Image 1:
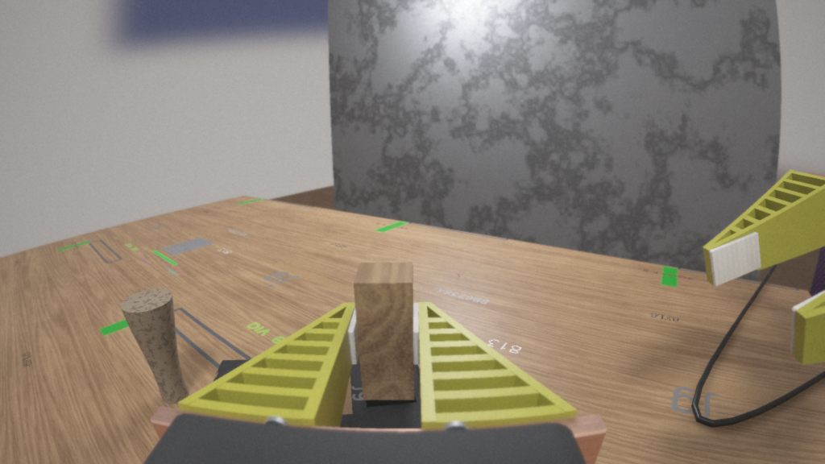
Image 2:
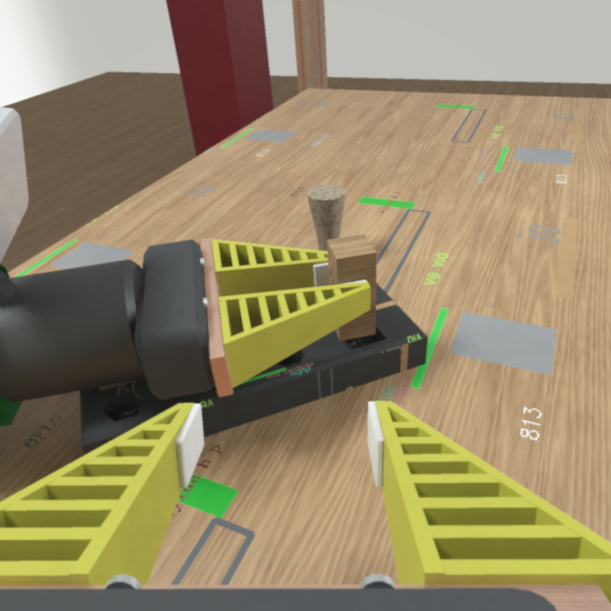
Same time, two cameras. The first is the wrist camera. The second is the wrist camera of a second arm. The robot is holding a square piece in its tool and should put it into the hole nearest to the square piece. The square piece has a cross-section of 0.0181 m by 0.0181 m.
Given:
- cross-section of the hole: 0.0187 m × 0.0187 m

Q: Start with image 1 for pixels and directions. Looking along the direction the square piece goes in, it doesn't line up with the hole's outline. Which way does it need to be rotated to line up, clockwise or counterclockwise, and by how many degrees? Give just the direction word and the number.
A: counterclockwise 10
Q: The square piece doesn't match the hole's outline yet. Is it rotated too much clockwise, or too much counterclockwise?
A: It's rotated too much clockwise.
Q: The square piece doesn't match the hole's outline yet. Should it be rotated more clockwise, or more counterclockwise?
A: It should be rotated more counterclockwise.
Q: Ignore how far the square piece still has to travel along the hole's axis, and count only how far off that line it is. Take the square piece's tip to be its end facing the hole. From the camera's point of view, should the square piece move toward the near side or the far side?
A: Toward the far side.
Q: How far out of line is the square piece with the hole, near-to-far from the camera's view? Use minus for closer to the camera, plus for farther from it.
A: -4.9 mm
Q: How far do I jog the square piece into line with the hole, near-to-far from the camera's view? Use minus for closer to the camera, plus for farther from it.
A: +4.9 mm
